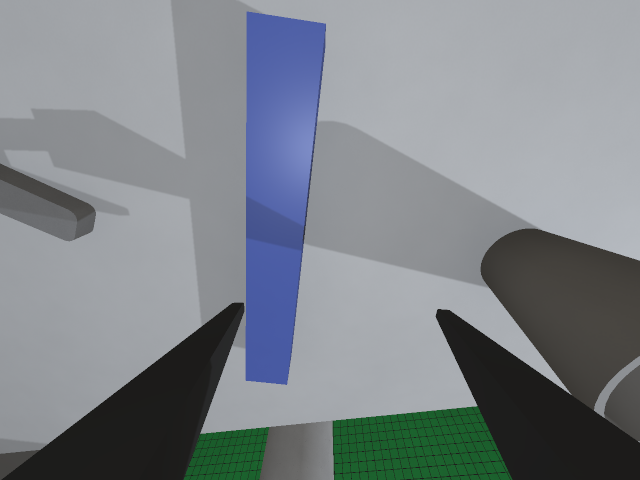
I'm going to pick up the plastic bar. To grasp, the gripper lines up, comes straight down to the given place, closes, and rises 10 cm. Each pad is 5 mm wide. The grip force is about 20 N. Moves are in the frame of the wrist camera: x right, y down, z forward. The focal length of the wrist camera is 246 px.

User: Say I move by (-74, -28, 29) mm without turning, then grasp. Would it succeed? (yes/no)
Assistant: no

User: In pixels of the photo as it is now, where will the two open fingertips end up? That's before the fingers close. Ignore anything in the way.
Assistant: (135, 245) and (288, 250)

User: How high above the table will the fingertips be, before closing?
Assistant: 18 mm

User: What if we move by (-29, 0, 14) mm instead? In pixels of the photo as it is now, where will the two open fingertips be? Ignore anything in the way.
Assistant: (198, 299) and (369, 304)

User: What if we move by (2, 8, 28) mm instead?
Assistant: (262, 307) and (417, 312)

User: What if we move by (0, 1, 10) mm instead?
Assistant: (250, 303) and (427, 309)

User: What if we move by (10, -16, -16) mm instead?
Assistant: (255, 276) and (477, 283)
